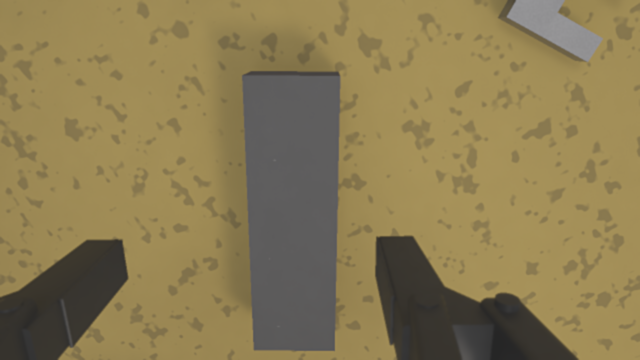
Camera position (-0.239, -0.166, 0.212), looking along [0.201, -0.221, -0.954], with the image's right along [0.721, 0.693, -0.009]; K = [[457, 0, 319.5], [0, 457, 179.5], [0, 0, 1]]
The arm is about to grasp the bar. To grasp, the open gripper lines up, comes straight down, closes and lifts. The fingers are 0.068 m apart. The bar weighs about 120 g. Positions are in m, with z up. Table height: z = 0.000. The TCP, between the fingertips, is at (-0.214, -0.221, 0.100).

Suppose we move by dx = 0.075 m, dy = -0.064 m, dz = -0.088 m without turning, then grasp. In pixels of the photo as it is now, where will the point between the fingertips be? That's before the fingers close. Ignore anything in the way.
(303, 350)

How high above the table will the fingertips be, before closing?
0.012 m

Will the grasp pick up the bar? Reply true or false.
false

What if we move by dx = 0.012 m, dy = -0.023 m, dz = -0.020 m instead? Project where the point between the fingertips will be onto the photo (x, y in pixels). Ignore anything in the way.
(241, 298)

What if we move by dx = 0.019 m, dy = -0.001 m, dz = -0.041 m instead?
(303, 240)

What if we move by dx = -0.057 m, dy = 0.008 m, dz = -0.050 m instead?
(163, 73)

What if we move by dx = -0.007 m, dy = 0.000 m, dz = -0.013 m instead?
(239, 223)
